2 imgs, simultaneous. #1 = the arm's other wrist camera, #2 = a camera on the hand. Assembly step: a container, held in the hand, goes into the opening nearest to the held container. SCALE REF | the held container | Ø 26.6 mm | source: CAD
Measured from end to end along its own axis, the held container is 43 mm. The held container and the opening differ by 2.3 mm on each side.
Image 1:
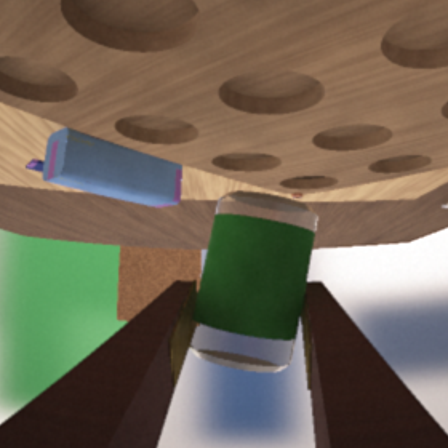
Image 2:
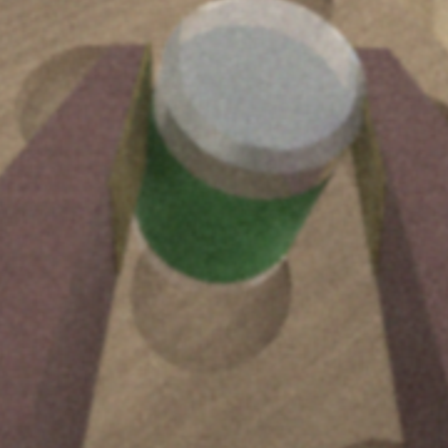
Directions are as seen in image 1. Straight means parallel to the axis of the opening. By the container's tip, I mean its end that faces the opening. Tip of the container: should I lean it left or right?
Left.

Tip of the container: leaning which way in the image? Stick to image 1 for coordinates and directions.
Right

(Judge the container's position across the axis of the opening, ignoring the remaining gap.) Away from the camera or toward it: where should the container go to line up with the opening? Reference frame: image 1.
Away from it

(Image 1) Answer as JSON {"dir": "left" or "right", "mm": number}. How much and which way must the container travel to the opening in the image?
{"dir": "right", "mm": 1}

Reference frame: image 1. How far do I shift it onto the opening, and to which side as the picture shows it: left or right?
1 mm to the right
